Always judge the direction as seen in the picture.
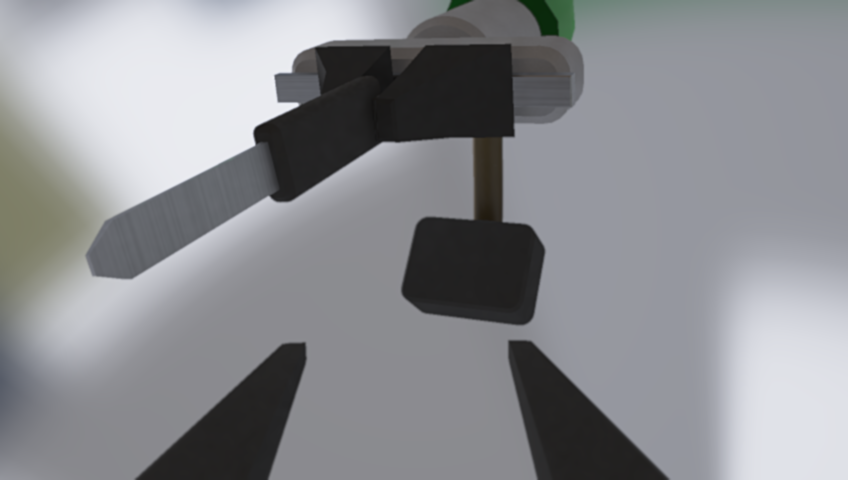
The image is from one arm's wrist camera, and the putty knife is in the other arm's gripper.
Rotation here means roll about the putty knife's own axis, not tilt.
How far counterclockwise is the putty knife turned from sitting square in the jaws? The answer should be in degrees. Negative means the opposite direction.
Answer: +7
